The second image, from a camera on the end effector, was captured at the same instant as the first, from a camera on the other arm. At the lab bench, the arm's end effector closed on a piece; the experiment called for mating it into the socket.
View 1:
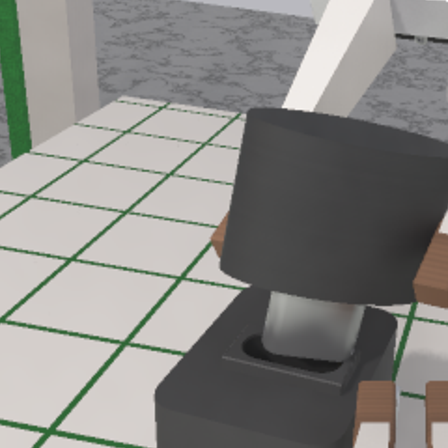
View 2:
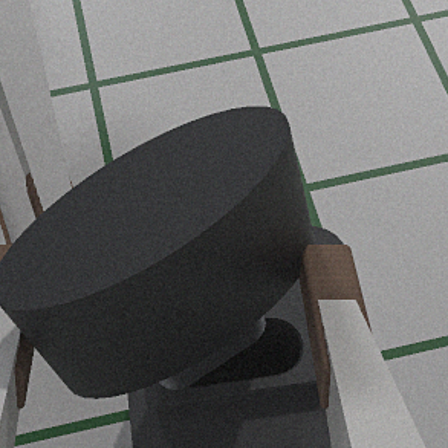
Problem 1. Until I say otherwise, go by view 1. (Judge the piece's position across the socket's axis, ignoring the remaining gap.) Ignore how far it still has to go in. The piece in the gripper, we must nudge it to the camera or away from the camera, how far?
Away from the camera, 2 mm.
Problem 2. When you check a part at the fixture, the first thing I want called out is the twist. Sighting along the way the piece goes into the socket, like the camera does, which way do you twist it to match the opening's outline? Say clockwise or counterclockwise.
clockwise
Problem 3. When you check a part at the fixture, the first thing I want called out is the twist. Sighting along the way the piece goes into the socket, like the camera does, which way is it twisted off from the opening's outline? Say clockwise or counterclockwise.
counterclockwise
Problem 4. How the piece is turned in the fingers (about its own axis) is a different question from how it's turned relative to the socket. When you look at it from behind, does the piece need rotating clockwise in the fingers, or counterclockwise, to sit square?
clockwise
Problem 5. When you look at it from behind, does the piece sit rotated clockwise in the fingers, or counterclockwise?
counterclockwise
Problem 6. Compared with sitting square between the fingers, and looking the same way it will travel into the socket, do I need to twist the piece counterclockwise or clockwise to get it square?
clockwise
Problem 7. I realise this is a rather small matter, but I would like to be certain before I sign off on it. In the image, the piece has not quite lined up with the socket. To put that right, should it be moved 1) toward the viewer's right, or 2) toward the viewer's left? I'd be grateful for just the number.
2
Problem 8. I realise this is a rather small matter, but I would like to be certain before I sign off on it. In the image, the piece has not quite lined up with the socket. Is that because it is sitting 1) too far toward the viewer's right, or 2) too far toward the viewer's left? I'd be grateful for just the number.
1
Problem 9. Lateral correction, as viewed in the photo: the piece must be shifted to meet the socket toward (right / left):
Left
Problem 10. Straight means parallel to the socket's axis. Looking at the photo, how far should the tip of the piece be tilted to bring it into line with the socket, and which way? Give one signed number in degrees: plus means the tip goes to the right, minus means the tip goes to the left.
9°
